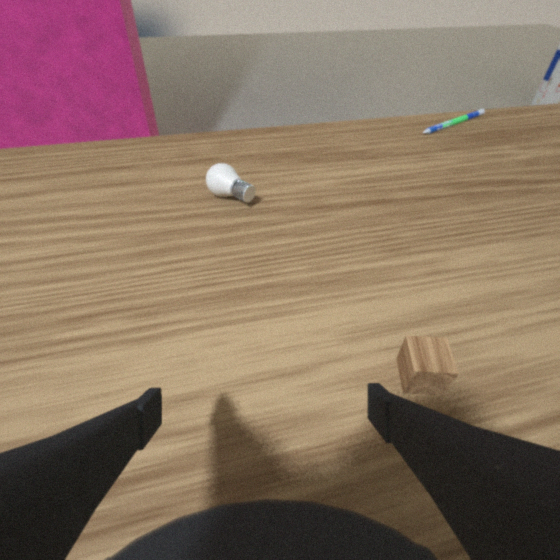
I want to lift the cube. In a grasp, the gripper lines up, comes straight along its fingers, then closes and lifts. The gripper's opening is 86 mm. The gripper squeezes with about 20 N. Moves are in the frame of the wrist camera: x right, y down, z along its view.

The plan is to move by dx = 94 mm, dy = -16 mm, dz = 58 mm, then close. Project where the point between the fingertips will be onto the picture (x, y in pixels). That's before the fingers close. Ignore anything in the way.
(432, 343)

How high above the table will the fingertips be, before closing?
24 mm

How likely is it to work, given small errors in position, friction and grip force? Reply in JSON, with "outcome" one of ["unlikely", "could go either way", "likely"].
{"outcome": "likely"}

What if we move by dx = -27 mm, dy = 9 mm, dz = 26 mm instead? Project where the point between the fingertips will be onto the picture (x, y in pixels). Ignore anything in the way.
(213, 403)

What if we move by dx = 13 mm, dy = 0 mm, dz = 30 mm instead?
(295, 383)

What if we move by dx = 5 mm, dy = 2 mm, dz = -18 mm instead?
(278, 425)

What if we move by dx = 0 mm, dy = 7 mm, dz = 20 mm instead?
(267, 404)

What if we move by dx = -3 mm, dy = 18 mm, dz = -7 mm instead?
(256, 455)

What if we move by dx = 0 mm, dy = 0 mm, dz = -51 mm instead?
(258, 463)

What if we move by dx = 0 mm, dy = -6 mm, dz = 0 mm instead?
(265, 390)

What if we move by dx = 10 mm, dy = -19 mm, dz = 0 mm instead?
(289, 357)
